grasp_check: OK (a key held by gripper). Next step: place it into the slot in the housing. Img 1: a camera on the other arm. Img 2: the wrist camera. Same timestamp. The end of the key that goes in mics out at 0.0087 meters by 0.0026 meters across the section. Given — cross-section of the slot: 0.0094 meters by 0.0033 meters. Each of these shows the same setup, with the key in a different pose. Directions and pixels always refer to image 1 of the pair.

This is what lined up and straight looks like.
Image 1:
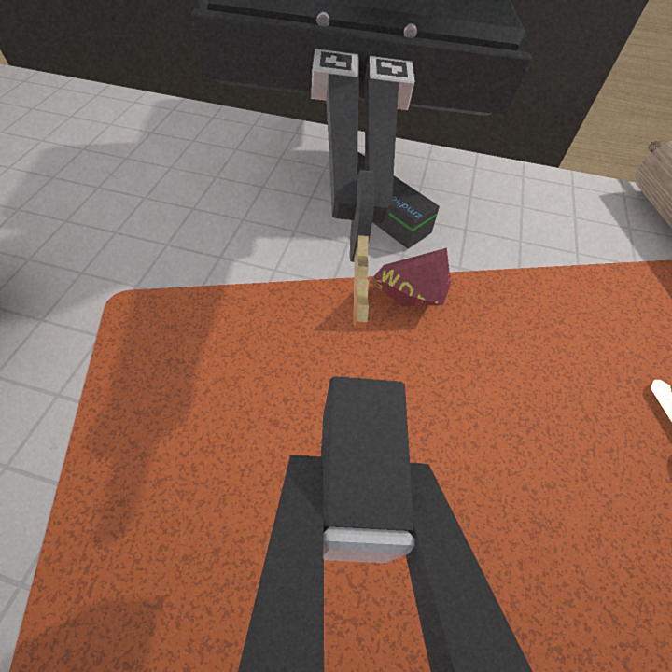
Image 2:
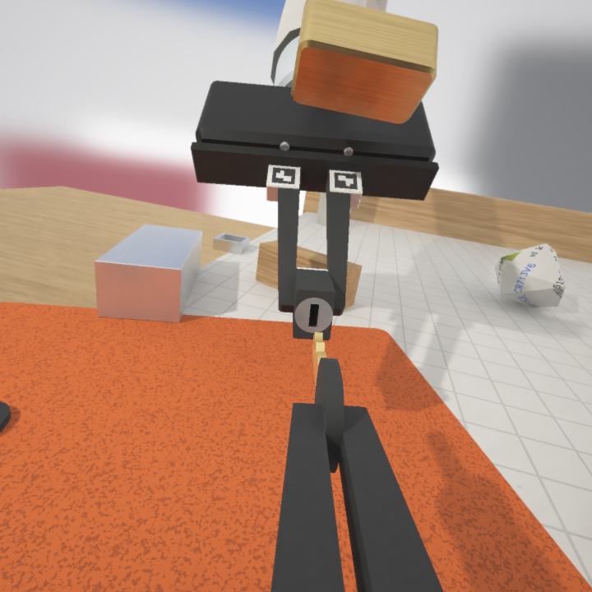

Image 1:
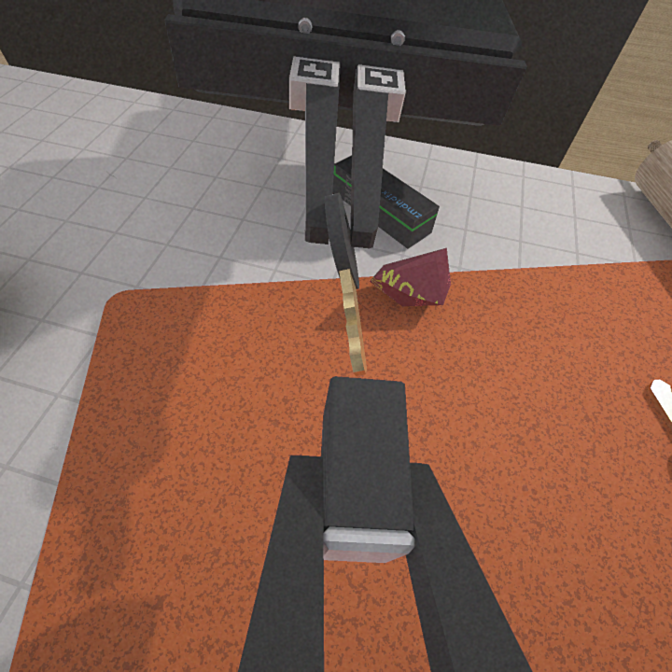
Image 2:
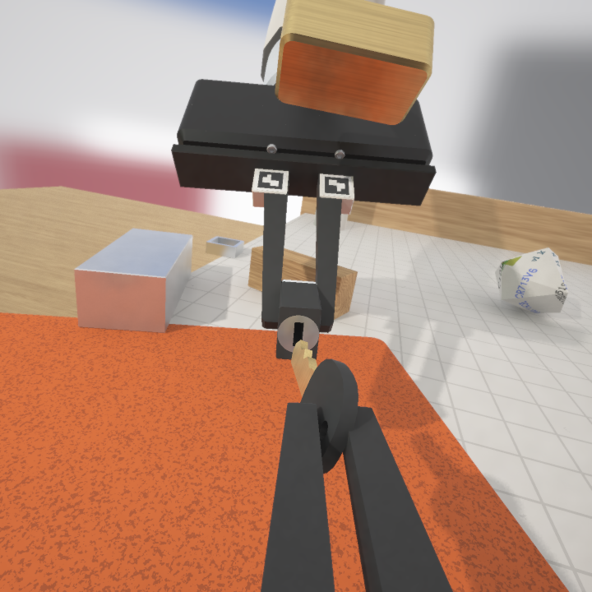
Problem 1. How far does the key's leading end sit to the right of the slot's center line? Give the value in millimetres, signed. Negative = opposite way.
-0.2
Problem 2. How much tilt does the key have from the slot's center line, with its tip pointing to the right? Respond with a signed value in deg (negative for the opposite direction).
7
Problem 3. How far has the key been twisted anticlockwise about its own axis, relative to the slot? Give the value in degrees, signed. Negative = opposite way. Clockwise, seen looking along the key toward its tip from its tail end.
-19
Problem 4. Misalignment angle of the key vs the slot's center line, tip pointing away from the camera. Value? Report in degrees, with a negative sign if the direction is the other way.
6
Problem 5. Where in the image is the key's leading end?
[359, 373]
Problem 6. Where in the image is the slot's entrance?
[360, 399]
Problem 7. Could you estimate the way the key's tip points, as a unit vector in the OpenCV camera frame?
[0.09, 0.89, -0.45]

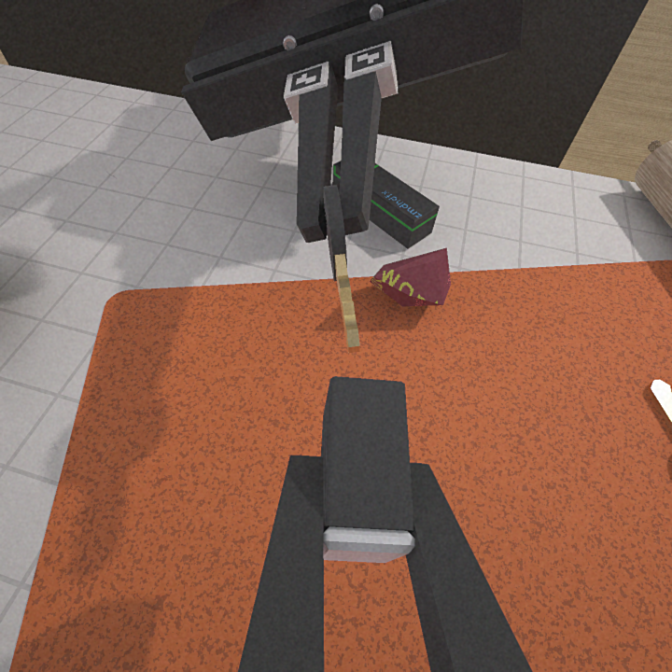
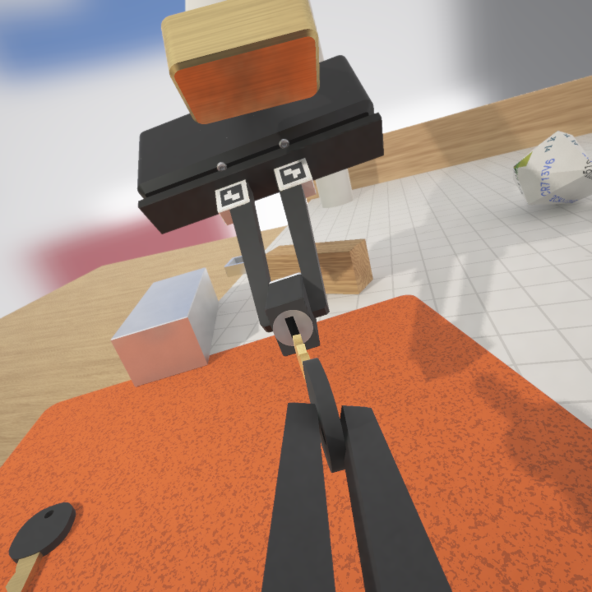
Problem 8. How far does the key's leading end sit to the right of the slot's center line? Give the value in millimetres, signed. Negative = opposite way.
-1.5
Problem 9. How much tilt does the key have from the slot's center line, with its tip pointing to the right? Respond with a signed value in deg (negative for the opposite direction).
9
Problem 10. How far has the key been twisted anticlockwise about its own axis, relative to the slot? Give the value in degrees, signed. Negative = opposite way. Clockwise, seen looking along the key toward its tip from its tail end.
-8
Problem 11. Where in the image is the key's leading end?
[354, 349]
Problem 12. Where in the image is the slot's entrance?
[360, 399]
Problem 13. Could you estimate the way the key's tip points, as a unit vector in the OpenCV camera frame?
[0.12, 0.83, -0.54]

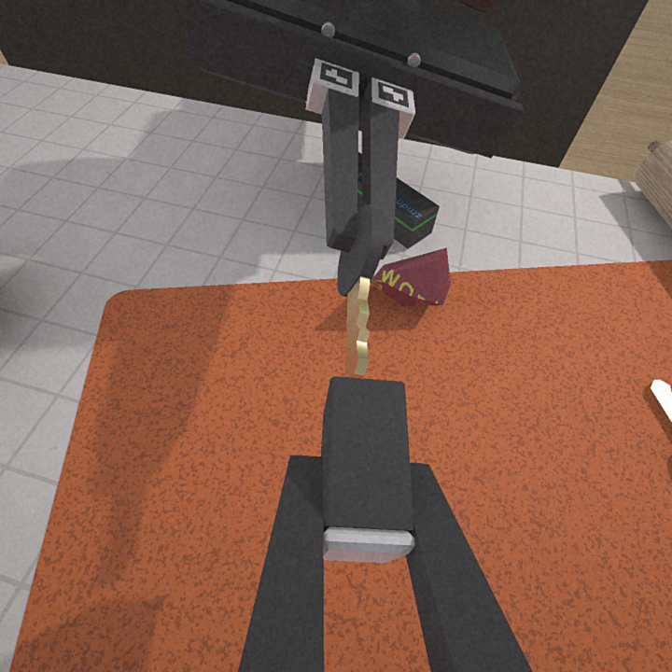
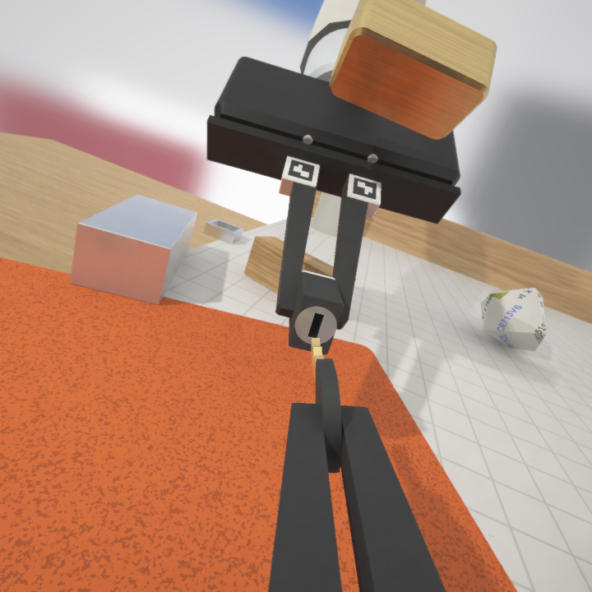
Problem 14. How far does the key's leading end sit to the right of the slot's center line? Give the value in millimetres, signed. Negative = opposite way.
-0.8
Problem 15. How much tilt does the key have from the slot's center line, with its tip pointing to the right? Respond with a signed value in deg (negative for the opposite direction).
0
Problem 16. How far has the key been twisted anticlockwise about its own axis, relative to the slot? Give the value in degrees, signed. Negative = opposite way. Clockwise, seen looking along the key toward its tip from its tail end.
16
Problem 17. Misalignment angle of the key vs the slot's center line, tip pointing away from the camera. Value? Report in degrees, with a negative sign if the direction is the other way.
3
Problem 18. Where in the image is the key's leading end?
[357, 376]
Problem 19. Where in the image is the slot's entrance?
[360, 399]
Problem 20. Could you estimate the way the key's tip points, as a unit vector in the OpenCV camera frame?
[-0.04, 0.87, -0.49]
